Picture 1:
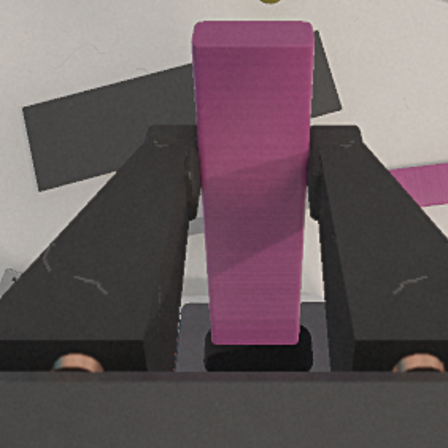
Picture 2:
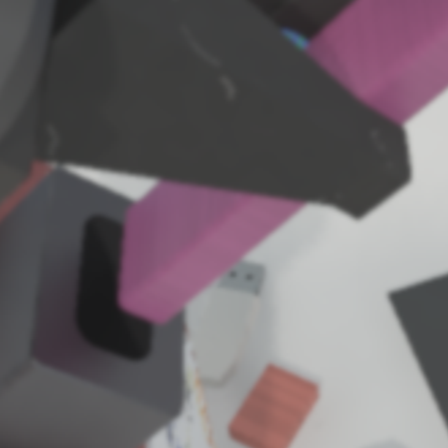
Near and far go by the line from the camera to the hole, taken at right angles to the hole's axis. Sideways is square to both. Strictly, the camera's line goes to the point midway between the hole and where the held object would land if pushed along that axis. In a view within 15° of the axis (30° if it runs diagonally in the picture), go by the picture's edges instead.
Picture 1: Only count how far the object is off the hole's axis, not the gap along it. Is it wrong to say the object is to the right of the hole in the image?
Yes
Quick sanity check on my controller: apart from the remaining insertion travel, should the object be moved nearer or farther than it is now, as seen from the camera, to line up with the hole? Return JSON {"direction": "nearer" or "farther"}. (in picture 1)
{"direction": "nearer"}
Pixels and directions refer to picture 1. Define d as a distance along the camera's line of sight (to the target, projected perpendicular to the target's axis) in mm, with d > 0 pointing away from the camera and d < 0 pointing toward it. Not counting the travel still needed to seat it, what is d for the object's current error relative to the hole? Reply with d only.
1.1
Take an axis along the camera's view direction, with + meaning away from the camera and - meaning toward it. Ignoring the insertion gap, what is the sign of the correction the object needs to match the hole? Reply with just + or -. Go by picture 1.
-
